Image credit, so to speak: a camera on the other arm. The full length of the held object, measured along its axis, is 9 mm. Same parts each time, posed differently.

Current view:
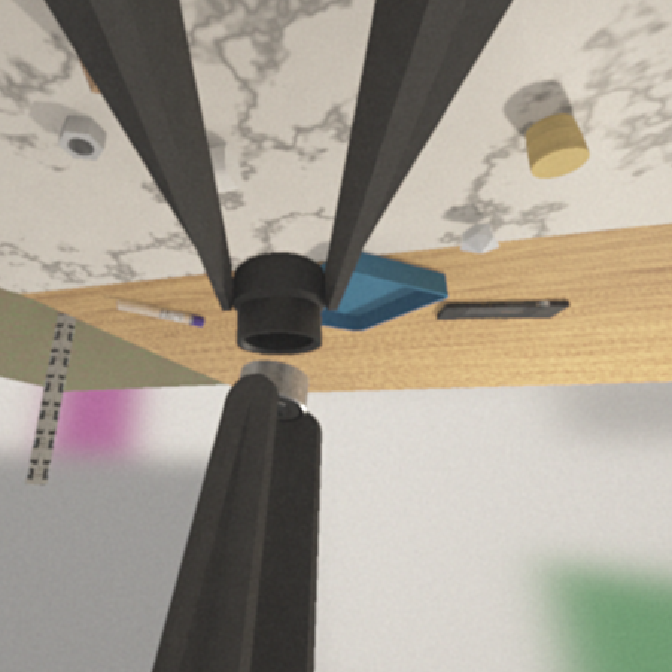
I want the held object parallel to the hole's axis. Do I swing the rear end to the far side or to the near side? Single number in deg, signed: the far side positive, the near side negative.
13.8

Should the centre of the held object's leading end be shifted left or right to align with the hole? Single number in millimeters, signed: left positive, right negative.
-1.3

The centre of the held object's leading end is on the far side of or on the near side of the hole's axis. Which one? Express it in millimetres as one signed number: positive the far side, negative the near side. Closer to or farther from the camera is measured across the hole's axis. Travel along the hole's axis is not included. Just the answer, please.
-1.4

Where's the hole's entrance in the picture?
[278, 344]

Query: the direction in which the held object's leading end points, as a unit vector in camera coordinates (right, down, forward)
[0.19, -0.80, 0.57]

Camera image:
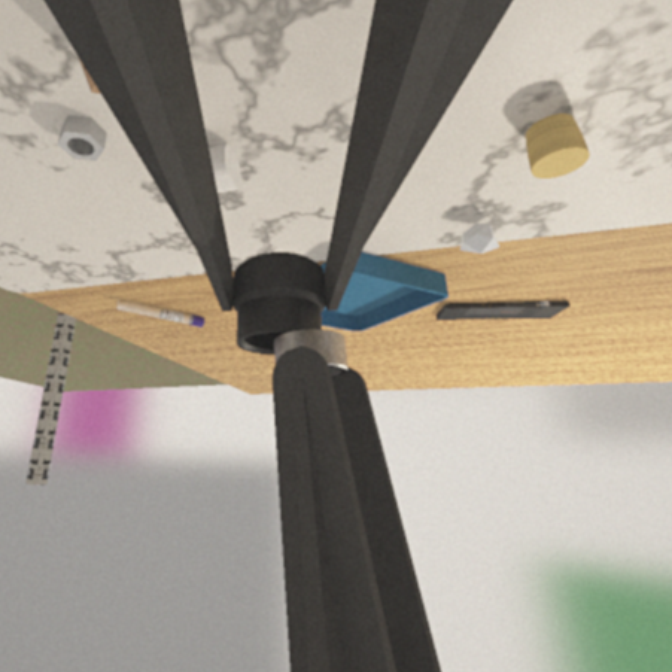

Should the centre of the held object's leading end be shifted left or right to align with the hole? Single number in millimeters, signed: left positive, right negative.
8.5

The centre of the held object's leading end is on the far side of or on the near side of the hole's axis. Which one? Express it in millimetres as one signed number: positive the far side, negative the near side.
-5.6

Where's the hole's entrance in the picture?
[278, 344]

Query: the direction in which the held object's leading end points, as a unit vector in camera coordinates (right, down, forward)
[-0.01, -0.92, 0.39]

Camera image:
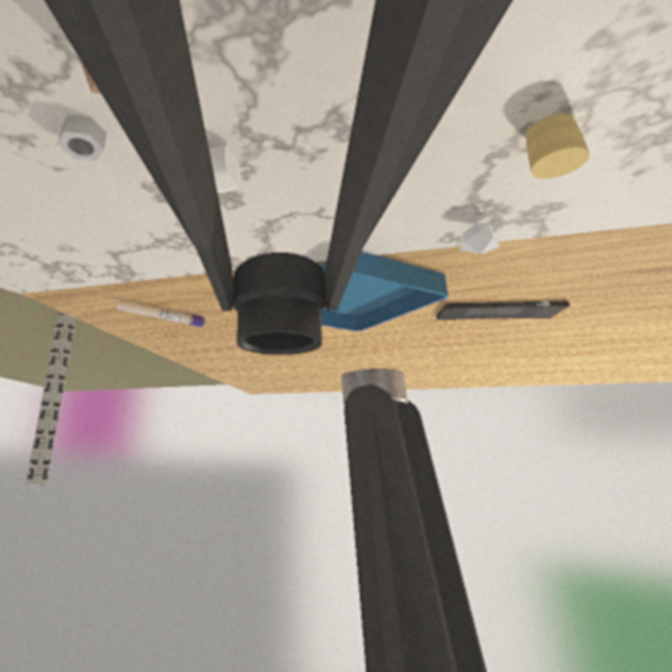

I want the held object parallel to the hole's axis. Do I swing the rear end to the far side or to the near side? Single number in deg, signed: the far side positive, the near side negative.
0.0

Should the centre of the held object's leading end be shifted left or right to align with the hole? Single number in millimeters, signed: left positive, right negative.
27.3

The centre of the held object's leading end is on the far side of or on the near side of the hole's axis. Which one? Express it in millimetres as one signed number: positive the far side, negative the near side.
21.8

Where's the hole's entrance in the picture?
[278, 344]

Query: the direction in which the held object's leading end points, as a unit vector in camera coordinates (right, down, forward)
[0.01, -0.92, 0.39]
